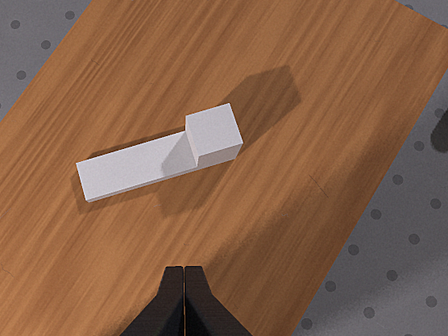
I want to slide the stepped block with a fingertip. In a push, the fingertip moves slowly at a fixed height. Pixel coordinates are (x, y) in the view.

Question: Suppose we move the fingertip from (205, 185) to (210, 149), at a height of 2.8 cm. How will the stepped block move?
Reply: It slides, and turns counterclockwise by about 15° (seen from above).

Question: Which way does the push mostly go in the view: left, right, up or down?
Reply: up
